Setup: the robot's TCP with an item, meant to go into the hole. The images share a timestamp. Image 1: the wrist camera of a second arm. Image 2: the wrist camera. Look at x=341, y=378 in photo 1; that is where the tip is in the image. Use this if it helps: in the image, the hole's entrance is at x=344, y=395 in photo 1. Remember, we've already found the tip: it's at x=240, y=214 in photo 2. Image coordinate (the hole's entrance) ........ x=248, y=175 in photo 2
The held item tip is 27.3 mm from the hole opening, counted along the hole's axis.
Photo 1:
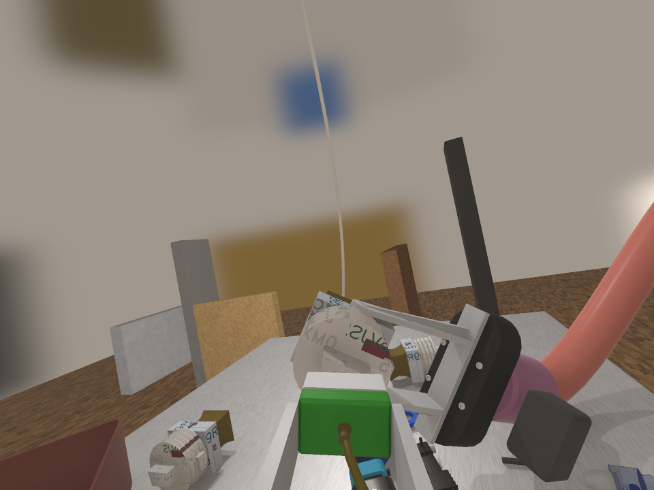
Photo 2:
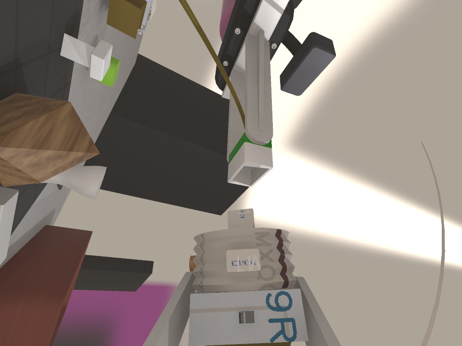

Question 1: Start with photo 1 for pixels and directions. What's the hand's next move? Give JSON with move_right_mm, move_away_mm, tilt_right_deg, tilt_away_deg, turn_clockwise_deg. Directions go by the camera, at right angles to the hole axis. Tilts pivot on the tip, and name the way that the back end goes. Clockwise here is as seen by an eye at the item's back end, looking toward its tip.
{"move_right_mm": 1.6, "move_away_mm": -4.7, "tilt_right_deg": 1, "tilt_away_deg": 5, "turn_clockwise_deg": 23}
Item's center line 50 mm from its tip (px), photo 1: x=342, y=339
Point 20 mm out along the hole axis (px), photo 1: x=344, y=375
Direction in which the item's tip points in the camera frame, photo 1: [-0.04, 0.08, -1.00]
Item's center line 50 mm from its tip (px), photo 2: x=246, y=310
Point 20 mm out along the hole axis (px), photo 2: x=248, y=203
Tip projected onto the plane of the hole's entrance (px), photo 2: x=241, y=175
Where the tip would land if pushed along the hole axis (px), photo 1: x=340, y=406
